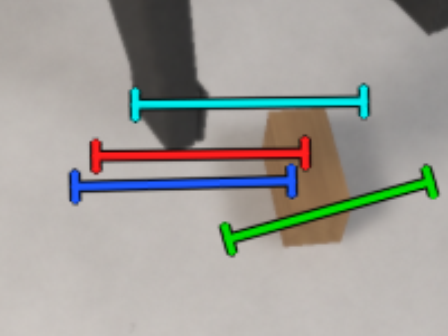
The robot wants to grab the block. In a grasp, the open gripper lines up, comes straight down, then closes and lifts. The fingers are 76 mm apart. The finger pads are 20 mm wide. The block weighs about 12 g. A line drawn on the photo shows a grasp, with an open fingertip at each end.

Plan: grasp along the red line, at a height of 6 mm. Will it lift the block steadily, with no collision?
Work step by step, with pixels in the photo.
Open fingertips: (95, 156) and (305, 153)
Way in: a finger hits the block at (310, 108).
Answer: No
